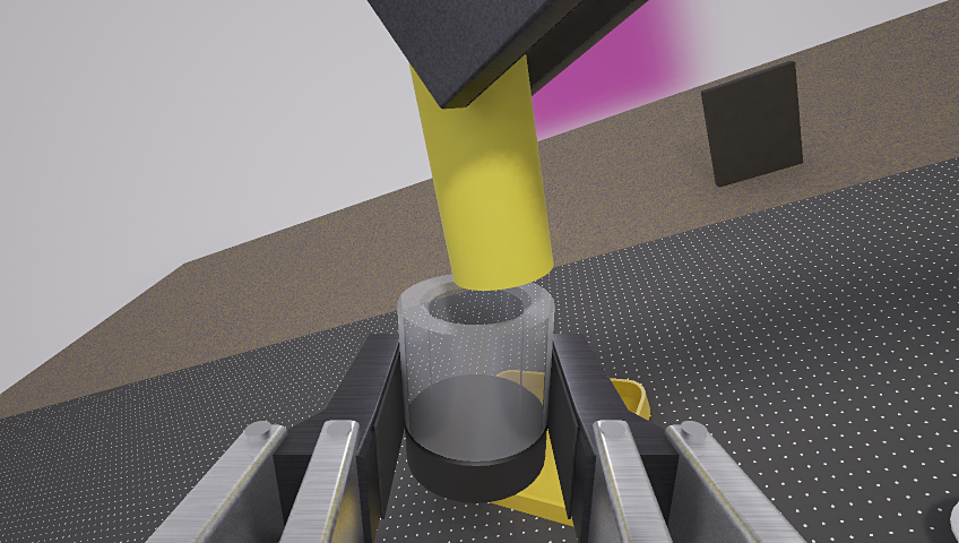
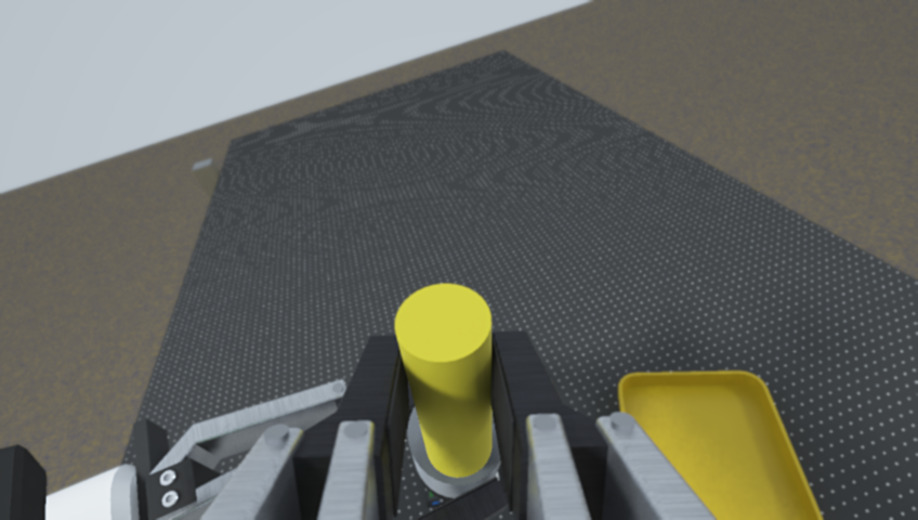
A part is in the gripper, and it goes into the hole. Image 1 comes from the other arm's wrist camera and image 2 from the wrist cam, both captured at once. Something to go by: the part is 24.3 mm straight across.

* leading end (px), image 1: [503, 270]
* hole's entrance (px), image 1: [476, 299]
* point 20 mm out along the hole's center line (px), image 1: [476, 222]
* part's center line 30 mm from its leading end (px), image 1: [481, 143]
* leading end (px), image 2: [459, 443]
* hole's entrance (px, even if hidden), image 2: [457, 429]
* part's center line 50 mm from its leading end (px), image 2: [449, 371]
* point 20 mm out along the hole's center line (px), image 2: [458, 414]
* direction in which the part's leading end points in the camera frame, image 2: [0.06, 0.70, 0.71]
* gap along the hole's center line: 8.9 mm
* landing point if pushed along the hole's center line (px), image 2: [458, 448]
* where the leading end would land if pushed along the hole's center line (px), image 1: [502, 304]

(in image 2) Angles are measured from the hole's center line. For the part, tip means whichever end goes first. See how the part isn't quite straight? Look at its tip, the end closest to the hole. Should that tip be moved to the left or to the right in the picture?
Left

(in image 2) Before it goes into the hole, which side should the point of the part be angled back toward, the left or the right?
It should be angled back toward the left.

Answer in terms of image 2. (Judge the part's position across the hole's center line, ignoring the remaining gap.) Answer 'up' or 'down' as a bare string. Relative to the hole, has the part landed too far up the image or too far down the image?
down

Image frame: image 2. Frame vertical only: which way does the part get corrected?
Toward the top

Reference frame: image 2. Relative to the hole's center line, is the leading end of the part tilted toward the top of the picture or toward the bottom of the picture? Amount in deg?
down, 10°

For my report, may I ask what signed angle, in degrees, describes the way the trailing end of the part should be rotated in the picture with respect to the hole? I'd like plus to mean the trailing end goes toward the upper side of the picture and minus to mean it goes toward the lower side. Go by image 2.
-10°

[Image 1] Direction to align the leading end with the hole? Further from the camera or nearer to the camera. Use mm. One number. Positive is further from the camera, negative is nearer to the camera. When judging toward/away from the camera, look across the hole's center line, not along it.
2.5

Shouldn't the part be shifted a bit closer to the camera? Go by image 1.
No
